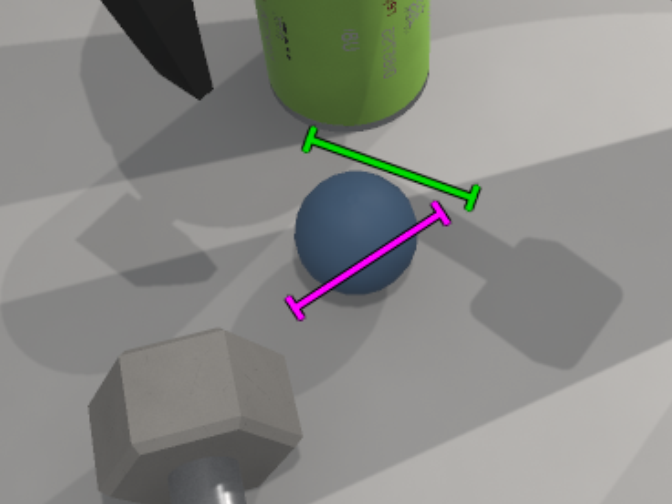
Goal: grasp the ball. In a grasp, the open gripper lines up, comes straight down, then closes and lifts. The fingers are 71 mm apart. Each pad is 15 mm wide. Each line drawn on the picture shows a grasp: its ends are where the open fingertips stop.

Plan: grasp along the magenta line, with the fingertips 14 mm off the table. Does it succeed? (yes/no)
yes
